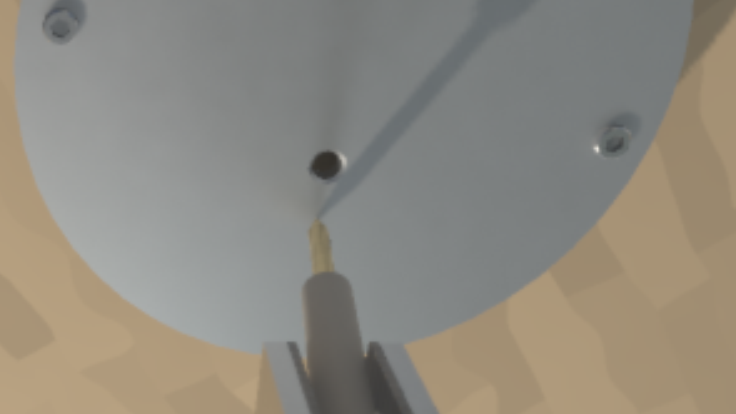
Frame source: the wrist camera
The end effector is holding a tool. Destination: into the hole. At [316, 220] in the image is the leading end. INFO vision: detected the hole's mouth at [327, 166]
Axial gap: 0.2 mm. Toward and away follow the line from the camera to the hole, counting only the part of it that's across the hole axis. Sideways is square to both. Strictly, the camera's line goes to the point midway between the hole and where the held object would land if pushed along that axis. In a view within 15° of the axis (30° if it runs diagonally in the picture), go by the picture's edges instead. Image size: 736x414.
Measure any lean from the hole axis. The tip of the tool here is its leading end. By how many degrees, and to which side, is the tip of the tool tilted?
6° to the right
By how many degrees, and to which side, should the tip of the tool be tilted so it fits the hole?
6° to the left
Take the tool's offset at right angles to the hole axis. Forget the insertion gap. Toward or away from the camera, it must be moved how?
Toward the camera
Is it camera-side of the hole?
No.
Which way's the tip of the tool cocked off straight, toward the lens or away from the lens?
Away
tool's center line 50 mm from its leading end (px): [335, 359]
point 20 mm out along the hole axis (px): [349, 211]
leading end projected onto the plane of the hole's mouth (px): [316, 219]
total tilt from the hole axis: 7°
